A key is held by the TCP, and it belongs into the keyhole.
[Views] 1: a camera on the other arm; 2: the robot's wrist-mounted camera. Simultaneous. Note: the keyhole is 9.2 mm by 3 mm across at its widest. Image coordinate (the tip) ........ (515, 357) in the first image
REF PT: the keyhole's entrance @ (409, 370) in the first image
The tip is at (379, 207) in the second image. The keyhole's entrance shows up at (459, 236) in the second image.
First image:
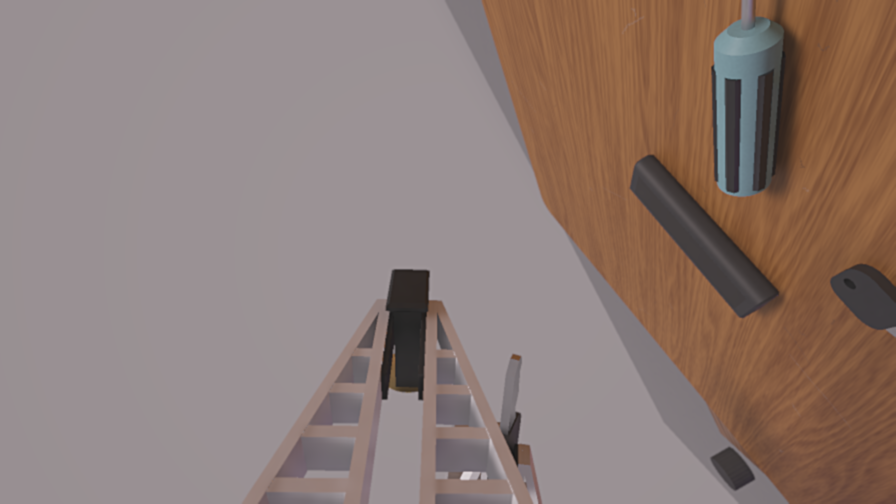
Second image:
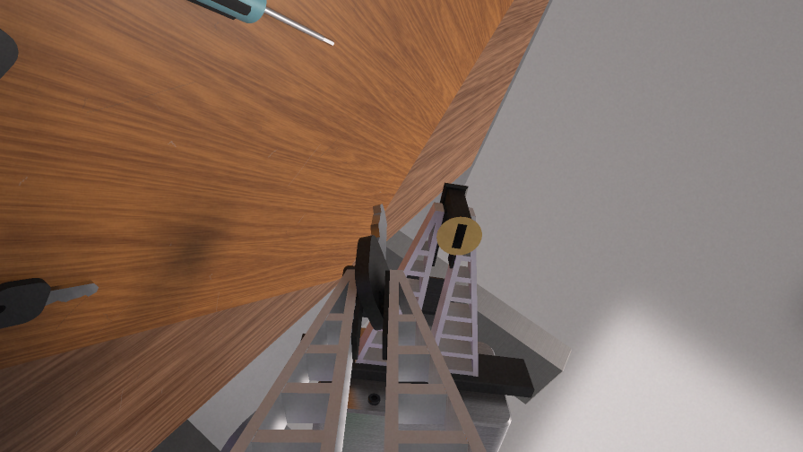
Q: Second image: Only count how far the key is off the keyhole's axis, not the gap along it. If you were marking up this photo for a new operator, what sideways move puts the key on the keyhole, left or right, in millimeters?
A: Right, 23.9 mm
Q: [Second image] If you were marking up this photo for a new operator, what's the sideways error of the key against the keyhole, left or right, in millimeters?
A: Left, 23.9 mm
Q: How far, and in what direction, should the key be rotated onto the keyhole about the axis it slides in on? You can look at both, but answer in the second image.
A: 24 degrees clockwise
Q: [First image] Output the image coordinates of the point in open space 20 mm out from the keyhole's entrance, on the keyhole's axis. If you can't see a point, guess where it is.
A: (409, 429)
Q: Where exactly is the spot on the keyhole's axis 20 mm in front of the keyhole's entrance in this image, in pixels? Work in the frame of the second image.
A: (467, 274)
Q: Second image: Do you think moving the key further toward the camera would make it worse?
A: Yes
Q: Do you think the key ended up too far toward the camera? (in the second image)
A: Yes
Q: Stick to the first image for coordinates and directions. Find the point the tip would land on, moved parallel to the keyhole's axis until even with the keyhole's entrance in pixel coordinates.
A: (516, 352)
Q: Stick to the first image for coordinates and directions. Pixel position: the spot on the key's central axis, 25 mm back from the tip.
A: (506, 436)
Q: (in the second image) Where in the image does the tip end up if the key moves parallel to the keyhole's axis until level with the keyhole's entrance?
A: (379, 205)
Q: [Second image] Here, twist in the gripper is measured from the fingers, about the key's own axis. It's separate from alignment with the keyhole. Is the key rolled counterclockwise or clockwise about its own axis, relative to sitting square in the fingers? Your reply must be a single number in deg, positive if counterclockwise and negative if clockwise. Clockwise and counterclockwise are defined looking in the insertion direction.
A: 15
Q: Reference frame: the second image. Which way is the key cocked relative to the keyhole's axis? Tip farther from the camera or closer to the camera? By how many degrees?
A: closer, 8°
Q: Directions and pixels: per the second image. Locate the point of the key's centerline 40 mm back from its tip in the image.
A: (373, 311)
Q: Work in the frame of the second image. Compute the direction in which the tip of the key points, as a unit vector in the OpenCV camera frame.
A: [0.00, -0.63, 0.77]
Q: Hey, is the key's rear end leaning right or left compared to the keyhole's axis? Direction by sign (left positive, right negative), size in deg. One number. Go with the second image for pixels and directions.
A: 1
